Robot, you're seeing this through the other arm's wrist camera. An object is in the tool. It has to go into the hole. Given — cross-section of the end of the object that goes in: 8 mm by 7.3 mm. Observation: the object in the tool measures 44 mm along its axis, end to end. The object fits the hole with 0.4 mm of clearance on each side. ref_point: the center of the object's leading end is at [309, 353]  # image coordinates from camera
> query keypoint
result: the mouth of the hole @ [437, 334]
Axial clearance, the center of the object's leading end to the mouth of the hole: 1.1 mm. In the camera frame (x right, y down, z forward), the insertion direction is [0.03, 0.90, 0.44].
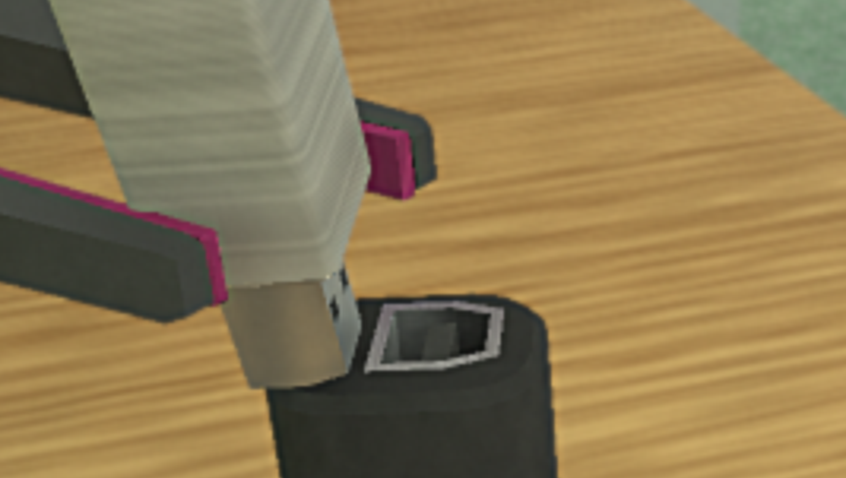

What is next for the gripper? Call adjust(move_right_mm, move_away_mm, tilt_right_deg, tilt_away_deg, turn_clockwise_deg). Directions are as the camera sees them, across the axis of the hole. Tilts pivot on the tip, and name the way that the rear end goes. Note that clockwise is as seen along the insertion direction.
adjust(10.0, 2.2, 6, 10, -4)
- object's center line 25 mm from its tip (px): [221, 72]
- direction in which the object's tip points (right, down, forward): [0.10, 0.79, 0.60]
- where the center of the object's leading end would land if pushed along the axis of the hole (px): [311, 365]
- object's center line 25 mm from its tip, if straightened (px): [261, 40]
